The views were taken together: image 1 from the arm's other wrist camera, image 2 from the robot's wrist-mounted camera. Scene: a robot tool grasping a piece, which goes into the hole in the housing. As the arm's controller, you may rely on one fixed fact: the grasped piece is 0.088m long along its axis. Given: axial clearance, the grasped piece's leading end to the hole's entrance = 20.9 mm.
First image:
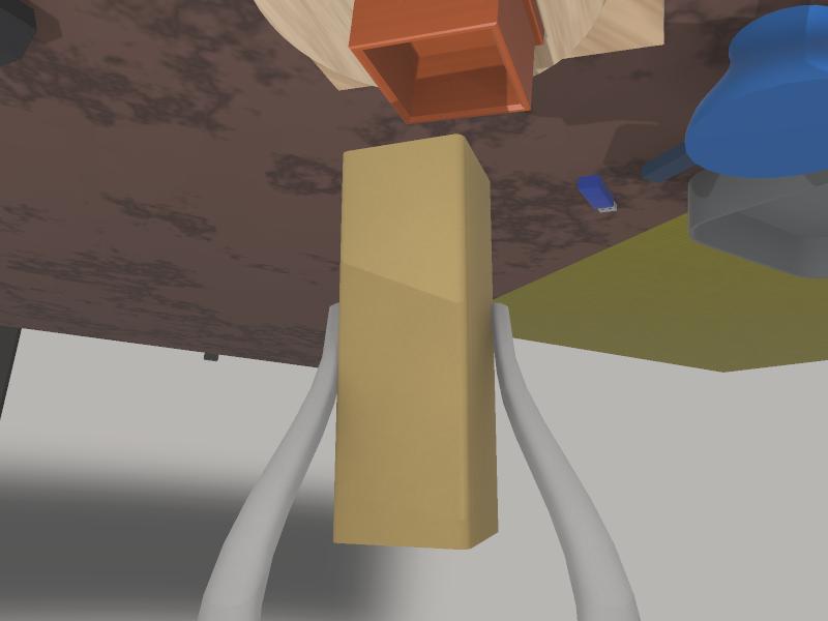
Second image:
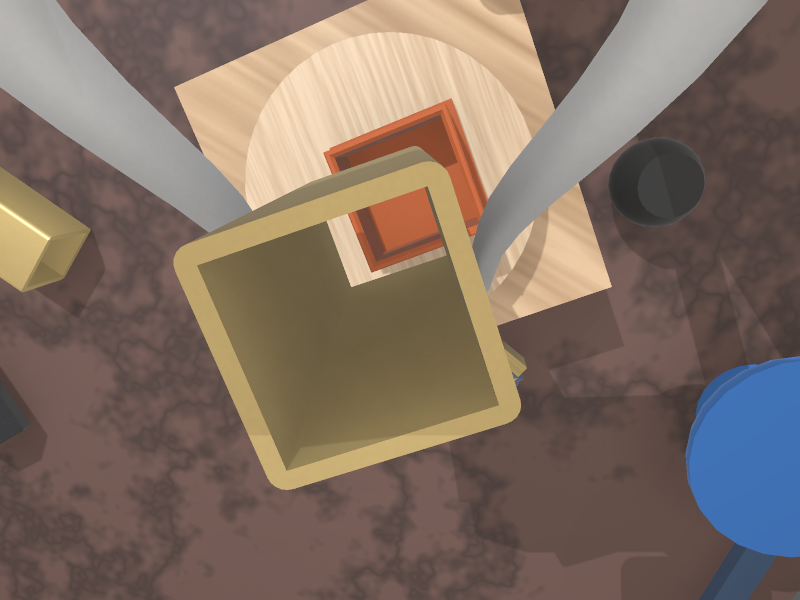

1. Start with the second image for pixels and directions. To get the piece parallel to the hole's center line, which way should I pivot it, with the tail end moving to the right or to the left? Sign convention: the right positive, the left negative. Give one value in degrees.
-5

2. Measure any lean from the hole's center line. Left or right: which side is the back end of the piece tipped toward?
Right

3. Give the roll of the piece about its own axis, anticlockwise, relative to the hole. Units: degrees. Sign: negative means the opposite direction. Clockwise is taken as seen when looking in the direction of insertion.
-2

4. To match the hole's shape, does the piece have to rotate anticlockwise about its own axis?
yes

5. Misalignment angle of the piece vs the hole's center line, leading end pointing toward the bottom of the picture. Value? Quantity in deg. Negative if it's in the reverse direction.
-1

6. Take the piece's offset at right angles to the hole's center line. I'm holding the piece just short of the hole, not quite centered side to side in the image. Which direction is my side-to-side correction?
Rightward.

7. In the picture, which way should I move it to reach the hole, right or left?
right

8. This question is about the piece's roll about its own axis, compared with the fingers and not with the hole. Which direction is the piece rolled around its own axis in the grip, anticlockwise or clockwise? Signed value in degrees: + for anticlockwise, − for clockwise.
19

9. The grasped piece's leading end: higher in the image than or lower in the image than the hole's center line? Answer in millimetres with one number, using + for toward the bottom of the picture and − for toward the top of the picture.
6

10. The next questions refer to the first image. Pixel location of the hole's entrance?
[444, 81]

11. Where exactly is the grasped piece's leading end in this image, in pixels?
[420, 169]

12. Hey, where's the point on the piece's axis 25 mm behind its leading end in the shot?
[420, 264]

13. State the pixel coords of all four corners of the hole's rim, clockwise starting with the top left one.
[361, 53], [489, 32], [520, 107], [410, 120]

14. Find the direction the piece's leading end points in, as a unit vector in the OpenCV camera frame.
[0.00, -0.98, 0.20]

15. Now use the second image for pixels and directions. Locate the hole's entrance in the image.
[406, 191]

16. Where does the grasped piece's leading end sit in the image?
[381, 223]

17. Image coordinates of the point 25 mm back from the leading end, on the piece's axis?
[377, 240]

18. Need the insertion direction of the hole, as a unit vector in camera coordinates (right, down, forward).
[0.09, -0.24, 0.97]

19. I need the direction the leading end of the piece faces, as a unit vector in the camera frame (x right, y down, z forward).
[0.00, -0.26, 0.97]

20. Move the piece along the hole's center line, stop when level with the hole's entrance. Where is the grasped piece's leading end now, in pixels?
[391, 214]

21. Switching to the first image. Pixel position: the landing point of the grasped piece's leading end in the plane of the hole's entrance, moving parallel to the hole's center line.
[427, 94]

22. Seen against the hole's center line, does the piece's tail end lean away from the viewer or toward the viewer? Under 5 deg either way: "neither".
neither

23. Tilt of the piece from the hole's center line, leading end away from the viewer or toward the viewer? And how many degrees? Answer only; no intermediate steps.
toward, 1 deg
